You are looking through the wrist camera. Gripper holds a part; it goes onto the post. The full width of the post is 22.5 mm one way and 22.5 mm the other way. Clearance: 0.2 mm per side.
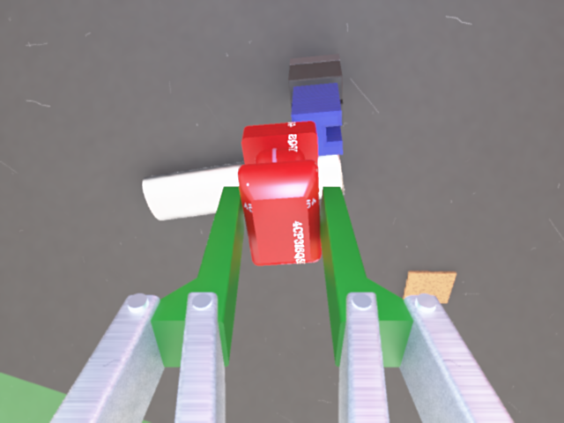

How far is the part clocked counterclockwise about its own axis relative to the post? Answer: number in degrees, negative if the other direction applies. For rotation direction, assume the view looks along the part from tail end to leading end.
-2
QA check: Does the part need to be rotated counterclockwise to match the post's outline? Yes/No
Yes
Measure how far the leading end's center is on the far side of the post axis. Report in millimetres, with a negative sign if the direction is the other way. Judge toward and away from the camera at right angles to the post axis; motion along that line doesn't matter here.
-0.2
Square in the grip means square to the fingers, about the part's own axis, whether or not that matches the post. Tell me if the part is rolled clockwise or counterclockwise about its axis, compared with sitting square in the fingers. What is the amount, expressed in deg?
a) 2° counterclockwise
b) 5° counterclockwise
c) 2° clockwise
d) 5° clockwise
b
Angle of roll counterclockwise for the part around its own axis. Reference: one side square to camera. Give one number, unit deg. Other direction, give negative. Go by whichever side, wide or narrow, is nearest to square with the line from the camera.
5
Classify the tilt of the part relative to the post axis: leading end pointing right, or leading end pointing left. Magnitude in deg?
3° left
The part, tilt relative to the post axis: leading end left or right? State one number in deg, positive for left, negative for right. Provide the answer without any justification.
3
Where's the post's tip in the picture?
(317, 136)
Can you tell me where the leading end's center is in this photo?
(282, 154)
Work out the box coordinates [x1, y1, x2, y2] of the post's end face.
[295, 116, 339, 156]
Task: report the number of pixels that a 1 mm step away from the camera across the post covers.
1.9
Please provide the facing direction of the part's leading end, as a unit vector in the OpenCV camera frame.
[0.00, -0.60, 0.80]
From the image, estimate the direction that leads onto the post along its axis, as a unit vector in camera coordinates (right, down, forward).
[0.05, -0.61, 0.79]
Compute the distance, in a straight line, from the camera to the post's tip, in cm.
19.8 cm
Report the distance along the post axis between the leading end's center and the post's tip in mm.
17.9 mm
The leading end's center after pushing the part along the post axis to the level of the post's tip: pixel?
(284, 135)
